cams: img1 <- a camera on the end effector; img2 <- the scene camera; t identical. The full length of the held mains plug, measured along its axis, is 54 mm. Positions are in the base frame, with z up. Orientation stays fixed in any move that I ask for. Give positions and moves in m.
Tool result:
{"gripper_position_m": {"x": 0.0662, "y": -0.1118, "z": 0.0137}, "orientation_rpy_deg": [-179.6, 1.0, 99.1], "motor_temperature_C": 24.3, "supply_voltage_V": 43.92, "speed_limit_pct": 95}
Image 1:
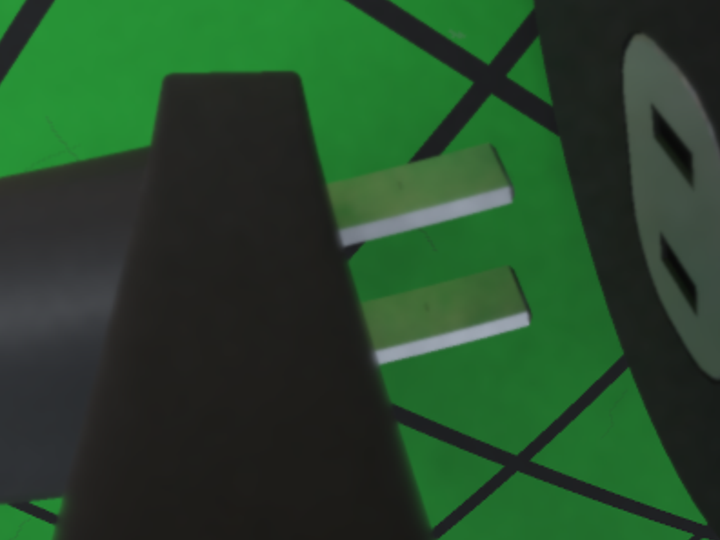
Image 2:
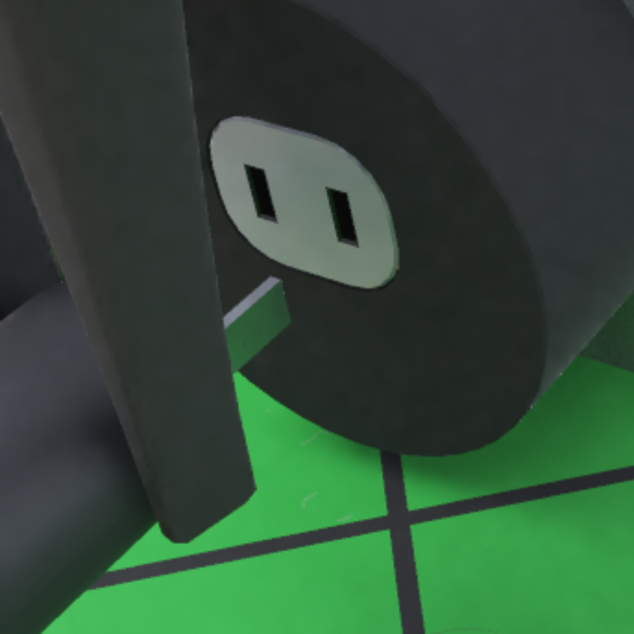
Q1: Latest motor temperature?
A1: 24.3 C
